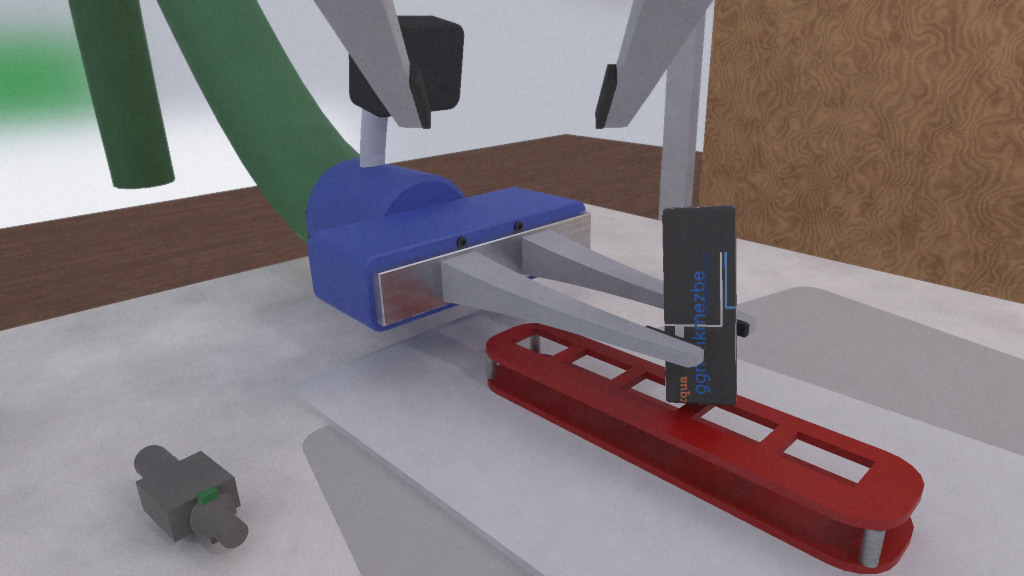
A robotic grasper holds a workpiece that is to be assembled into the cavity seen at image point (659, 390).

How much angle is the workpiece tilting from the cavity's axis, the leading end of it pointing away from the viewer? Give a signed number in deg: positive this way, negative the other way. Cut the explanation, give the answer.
-13
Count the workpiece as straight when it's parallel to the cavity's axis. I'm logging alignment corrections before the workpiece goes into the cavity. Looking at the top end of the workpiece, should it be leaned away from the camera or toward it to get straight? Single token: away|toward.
toward
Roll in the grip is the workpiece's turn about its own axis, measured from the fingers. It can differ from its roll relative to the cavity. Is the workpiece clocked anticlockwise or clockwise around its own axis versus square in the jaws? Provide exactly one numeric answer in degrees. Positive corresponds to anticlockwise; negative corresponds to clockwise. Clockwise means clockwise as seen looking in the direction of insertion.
29
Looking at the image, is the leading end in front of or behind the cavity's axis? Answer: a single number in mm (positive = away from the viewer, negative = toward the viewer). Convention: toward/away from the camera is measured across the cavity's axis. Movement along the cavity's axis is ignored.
-8.4
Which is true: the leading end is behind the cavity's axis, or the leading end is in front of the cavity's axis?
in front
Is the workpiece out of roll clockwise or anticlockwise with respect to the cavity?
anticlockwise
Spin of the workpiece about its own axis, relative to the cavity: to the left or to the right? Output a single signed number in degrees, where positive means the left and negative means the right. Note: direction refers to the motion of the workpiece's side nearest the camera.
-26
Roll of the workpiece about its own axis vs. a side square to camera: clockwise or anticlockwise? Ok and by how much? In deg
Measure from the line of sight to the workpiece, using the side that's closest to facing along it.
clockwise, 4°
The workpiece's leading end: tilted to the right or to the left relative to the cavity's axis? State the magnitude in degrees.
right, 5°
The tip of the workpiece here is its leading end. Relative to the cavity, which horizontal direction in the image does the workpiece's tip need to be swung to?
Left
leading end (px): (702, 398)
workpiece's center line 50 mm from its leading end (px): (700, 256)
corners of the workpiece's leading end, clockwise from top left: (673, 390), (734, 393), (732, 406), (669, 402)
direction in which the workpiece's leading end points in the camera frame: [0.05, 0.99, 0.14]
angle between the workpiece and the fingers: 79°
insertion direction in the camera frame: [0.03, 0.93, 0.37]
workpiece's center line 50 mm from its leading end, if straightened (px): (714, 264)
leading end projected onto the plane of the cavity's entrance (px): (701, 406)
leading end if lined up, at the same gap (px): (660, 381)
